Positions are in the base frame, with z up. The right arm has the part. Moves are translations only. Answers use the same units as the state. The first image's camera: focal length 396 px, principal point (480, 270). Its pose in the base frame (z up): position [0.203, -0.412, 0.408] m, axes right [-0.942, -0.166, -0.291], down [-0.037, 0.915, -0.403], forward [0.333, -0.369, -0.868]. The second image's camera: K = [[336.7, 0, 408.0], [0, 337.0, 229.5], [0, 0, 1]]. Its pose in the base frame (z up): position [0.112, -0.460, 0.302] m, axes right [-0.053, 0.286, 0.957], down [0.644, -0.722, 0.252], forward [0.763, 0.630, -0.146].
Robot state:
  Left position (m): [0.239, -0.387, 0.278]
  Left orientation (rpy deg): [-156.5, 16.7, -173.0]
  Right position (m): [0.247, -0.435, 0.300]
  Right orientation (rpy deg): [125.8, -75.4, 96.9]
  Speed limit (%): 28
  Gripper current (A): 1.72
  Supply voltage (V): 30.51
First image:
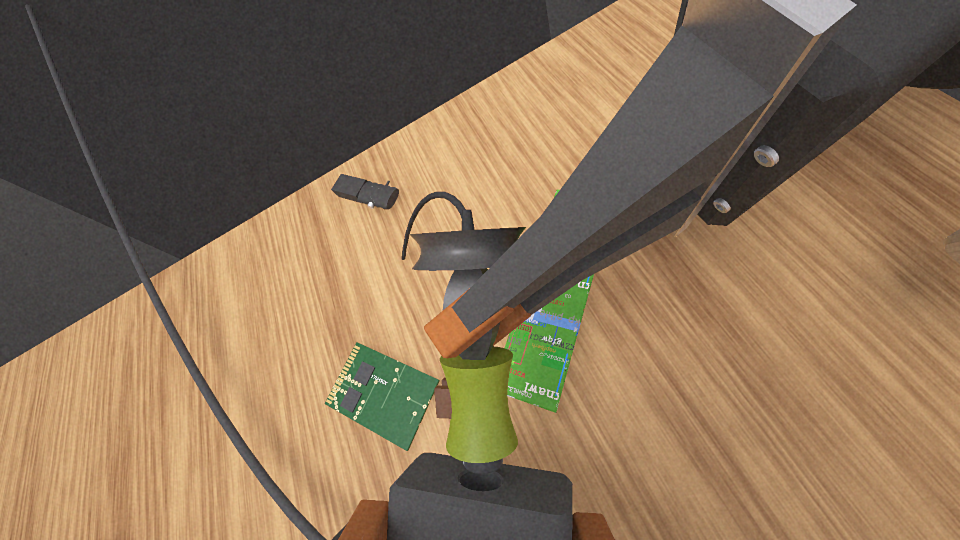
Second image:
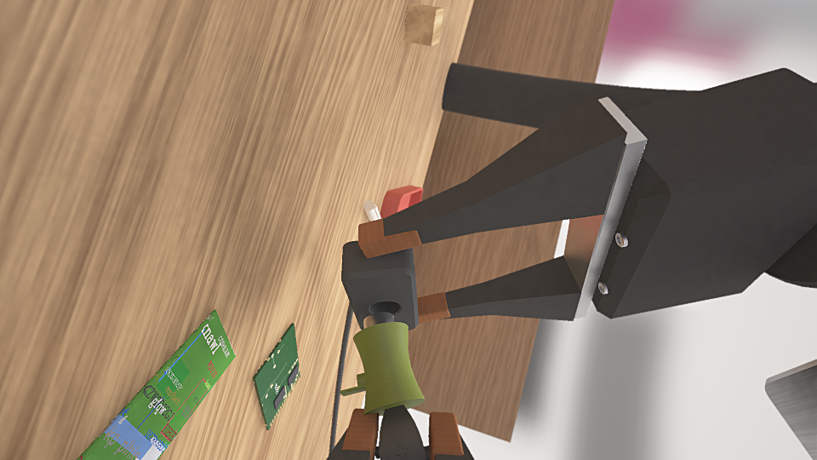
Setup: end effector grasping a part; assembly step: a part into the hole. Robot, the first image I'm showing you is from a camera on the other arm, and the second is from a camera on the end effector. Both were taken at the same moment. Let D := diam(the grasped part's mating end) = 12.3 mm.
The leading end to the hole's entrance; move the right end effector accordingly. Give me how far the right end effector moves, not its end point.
[0.000, 0.004, 0.002]
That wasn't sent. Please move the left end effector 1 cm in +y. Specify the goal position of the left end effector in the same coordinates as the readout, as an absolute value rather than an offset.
[0.239, -0.377, 0.278]
